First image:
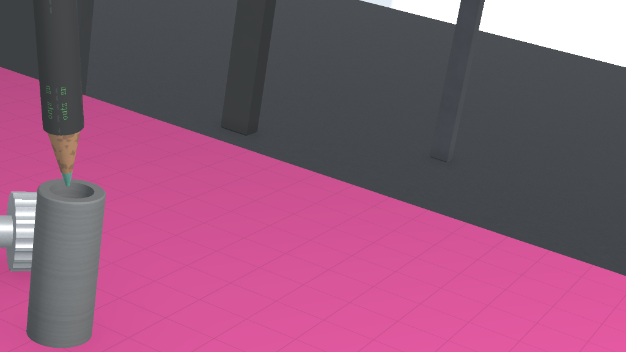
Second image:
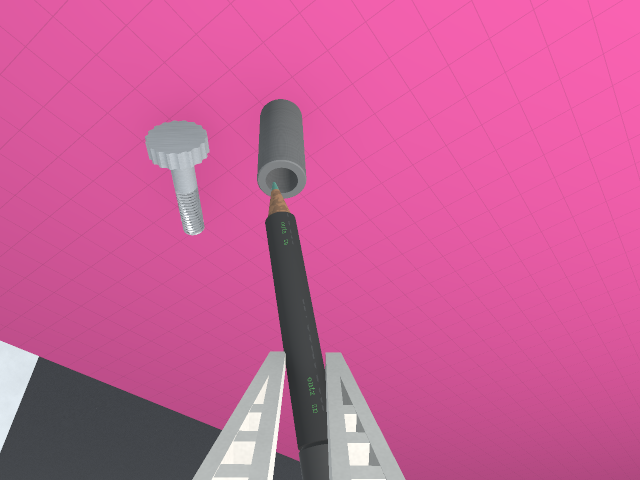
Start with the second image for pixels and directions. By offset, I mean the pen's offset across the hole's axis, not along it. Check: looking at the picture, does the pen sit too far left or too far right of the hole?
Too far left

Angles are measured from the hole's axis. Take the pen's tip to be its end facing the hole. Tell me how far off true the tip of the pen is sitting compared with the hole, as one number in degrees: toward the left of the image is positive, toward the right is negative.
7°

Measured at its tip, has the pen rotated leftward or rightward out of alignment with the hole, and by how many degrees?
Leftward, 7°

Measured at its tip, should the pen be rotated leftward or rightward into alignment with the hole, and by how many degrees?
Rightward, 7°

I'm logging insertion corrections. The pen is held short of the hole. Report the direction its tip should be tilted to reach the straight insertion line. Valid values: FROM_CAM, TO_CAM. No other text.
FROM_CAM

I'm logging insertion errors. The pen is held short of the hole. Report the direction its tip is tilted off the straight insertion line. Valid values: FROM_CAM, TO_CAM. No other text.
TO_CAM

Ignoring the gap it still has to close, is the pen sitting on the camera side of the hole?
No

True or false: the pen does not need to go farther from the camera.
True
